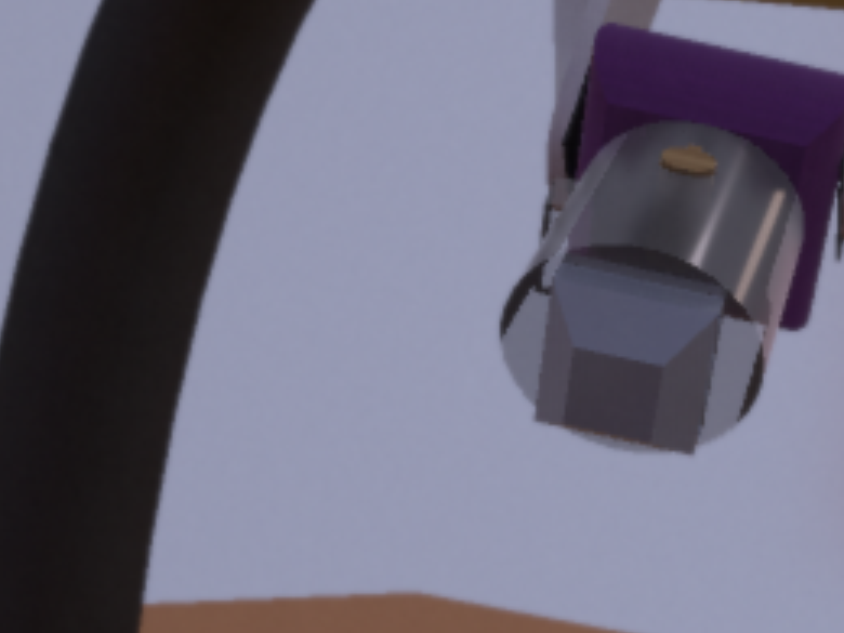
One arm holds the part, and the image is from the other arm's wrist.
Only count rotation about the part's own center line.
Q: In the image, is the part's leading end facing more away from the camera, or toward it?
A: toward
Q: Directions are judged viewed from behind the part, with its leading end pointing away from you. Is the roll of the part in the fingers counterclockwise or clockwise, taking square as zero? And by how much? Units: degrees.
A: counterclockwise, 8 deg
